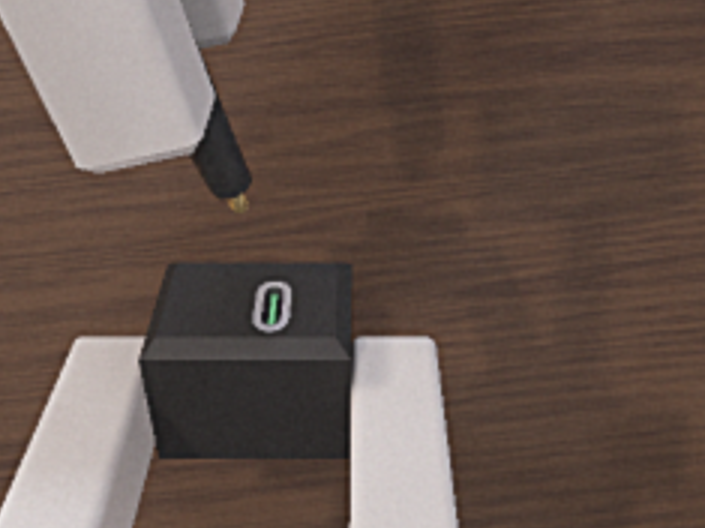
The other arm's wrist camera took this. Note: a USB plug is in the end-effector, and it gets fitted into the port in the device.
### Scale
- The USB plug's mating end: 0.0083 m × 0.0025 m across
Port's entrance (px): (272, 305)
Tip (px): (233, 196)
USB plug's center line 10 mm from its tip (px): (214, 154)
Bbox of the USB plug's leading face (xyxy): [219, 179, 248, 213]
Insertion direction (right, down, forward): [0.00, 0.83, 0.56]
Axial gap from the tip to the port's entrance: 9.8 mm
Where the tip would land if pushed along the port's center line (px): (238, 245)
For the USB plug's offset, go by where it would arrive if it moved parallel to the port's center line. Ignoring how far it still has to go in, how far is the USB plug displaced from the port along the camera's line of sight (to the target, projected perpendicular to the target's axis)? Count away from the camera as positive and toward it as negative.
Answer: +15.9 mm
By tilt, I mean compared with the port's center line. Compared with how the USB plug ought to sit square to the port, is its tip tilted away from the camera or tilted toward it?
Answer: Away from the camera
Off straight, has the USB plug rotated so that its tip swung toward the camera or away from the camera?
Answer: Away from the camera
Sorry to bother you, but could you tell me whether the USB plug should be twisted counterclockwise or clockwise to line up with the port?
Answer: Clockwise
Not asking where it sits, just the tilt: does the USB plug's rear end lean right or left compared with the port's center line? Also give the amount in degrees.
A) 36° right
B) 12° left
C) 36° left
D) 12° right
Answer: B
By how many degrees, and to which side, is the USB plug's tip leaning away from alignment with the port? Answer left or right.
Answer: 12 degrees, right
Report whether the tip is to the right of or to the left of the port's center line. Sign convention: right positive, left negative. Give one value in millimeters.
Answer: -4.4
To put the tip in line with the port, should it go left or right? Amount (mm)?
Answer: 4.4 mm right
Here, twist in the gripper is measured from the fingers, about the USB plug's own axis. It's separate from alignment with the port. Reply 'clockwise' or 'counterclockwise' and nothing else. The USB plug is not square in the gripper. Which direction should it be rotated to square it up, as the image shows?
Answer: clockwise
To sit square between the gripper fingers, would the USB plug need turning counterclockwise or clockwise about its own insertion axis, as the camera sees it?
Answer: Clockwise
